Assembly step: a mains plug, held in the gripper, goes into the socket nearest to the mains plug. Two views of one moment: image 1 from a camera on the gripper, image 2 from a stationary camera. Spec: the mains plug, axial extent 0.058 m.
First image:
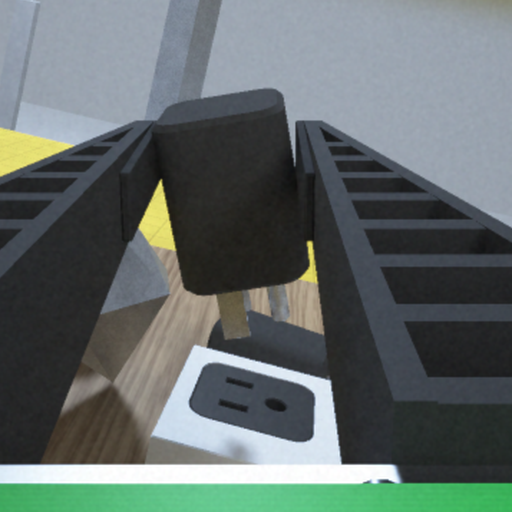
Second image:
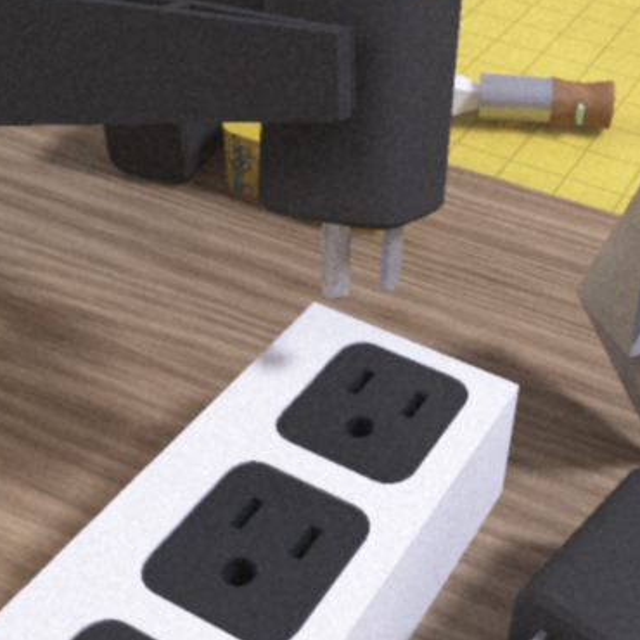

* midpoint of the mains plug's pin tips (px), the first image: [258, 321]
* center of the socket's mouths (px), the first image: [254, 398]
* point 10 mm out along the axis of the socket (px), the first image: [263, 364]
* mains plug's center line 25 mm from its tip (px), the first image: [242, 231]
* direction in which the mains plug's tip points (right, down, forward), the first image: [0.16, 0.97, 0.19]
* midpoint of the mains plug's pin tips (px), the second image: [348, 289]
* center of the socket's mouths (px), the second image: [374, 407]
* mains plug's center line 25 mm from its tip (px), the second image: [356, 159]
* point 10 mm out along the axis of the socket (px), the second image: [375, 372]
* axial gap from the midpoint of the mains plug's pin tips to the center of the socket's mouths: 24.7 mm
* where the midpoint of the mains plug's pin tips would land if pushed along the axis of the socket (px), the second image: [347, 381]
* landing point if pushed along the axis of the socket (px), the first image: [237, 411]
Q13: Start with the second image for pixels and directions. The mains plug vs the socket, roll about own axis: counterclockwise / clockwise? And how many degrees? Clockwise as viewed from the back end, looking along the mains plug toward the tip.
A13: 5 deg counterclockwise
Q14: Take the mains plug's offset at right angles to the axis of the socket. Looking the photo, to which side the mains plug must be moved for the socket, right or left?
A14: Right
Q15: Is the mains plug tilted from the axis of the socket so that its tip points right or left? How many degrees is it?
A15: 3 deg left
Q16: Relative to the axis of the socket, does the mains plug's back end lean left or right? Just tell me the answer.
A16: right
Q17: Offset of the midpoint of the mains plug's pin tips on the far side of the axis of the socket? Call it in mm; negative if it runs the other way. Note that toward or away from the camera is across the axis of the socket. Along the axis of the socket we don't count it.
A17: 7.5
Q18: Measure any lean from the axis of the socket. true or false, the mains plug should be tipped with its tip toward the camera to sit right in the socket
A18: false
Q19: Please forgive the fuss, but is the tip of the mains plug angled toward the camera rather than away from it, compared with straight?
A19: Yes
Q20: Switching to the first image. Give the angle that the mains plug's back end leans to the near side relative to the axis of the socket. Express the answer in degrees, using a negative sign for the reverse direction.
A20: 10
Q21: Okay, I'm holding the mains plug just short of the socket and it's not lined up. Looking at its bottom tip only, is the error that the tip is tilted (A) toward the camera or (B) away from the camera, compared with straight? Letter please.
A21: B
